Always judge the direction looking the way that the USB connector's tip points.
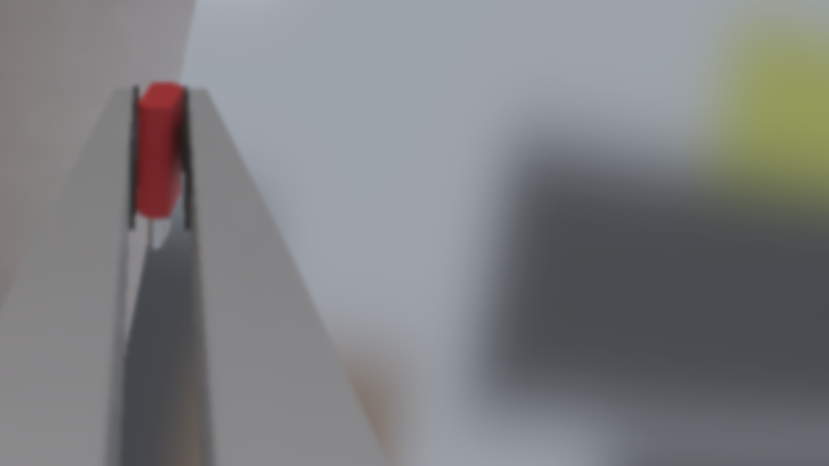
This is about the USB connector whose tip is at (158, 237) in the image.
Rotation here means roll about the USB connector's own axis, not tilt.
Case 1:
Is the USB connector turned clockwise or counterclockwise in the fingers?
Clockwise
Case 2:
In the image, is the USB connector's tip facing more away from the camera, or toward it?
Away
